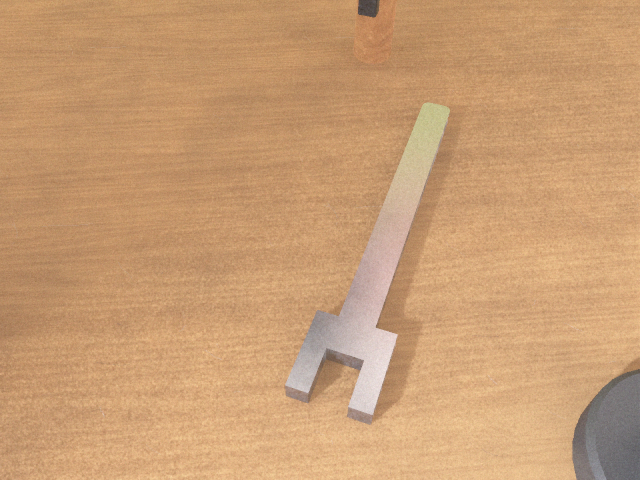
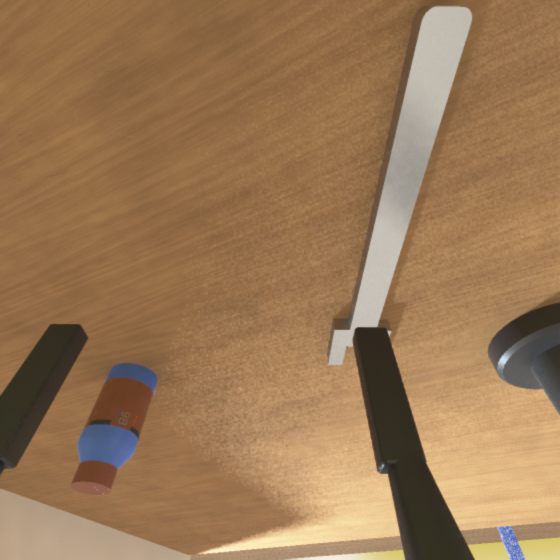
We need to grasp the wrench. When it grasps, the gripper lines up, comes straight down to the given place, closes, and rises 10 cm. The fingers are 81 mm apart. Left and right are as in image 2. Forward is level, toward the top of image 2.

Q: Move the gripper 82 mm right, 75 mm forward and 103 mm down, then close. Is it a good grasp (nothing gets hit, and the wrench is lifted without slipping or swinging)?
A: No.

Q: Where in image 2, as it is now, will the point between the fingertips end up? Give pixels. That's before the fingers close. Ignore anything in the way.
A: [448, 0]

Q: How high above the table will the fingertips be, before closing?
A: 9 mm

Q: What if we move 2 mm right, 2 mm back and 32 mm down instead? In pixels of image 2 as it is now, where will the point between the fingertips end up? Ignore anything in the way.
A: [237, 269]

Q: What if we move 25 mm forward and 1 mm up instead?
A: [206, 268]

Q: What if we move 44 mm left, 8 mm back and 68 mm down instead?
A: [149, 231]

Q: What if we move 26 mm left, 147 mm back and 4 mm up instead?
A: [202, 501]

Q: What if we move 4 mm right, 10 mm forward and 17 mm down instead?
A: [235, 272]

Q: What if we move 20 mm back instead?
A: [226, 370]

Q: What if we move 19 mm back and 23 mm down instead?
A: [233, 317]

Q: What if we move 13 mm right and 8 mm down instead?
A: [263, 313]
